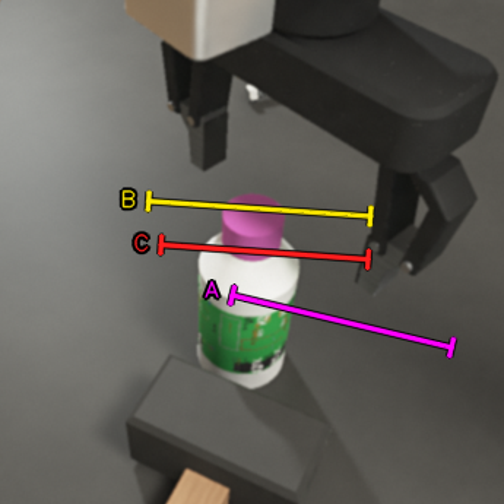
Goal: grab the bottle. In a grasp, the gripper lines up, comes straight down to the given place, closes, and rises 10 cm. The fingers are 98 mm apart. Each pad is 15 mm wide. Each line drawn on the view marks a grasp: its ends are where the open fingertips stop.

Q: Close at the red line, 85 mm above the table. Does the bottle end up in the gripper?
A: Yes
